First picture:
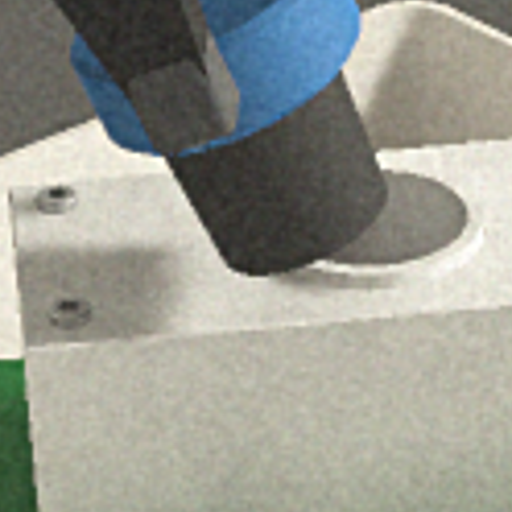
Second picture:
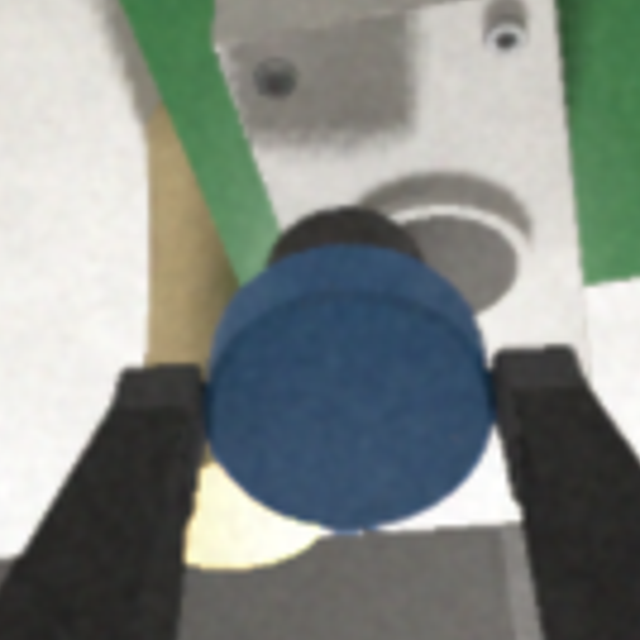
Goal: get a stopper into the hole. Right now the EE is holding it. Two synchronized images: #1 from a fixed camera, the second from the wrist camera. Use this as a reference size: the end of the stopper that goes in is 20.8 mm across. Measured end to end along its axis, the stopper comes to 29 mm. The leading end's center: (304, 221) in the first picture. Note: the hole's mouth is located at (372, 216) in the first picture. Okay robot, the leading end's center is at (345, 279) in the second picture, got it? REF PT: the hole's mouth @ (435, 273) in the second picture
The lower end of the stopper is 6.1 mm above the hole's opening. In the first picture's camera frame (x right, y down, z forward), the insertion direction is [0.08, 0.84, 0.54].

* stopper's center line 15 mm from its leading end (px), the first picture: (248, 106)
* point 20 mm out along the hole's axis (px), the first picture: (368, 56)
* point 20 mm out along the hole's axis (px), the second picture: (449, 404)
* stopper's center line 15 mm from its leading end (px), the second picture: (347, 345)
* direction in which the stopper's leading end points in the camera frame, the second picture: [-0.02, -0.47, 0.88]
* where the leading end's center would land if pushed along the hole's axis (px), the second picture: (343, 241)
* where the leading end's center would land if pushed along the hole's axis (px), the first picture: (306, 270)
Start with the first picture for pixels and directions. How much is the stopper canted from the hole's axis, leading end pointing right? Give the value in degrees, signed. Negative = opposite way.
21
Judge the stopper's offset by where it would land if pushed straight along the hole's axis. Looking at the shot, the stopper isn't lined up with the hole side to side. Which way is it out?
Left
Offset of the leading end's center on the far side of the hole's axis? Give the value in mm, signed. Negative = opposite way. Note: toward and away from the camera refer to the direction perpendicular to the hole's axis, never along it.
-11.0
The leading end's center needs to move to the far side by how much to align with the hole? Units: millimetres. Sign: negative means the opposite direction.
11.0
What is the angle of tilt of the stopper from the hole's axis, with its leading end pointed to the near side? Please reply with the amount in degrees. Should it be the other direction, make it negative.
1
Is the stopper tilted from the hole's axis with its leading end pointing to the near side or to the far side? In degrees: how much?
1° to the near side
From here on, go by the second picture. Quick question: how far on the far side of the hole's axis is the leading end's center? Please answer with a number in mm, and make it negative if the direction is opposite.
-7.3
